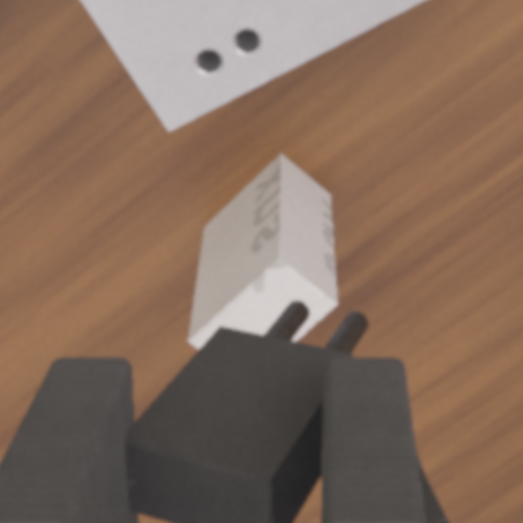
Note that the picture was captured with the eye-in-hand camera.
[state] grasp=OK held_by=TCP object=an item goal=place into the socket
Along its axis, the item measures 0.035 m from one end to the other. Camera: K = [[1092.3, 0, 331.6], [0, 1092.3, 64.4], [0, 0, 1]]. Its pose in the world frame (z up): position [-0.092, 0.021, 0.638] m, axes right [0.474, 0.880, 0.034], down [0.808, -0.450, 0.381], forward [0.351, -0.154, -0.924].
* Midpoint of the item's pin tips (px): (327, 316)
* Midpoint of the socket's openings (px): (228, 52)
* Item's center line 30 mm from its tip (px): (217, 467)
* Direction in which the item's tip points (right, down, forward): [0.38, -0.32, 0.87]
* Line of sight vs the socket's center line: 22 deg
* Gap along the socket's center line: 66.7 mm
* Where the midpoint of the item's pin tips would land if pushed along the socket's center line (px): (316, 100)
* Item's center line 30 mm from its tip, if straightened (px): (336, 490)
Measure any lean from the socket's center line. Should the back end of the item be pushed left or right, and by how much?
Right, 24°
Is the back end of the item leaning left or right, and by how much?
Left, 24°
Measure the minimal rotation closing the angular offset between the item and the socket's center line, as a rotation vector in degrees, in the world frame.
[-20, 13, 0]
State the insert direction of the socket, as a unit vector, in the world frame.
[0.00, 0.00, -1.00]
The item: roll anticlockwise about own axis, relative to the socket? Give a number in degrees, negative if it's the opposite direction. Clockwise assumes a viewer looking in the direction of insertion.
-26
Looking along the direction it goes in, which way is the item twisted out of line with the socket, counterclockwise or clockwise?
It's twisted 26° clockwise out of line.
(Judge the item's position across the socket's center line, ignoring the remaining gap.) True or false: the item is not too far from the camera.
False
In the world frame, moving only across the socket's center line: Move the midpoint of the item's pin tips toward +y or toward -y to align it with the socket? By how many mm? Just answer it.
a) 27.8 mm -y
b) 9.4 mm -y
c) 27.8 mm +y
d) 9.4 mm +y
b
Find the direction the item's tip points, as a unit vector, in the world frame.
[0.22, 0.34, -0.91]
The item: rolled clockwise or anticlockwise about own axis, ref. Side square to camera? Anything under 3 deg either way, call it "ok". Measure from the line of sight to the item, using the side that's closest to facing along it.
Anticlockwise
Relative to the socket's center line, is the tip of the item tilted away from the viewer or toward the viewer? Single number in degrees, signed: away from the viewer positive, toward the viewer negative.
1
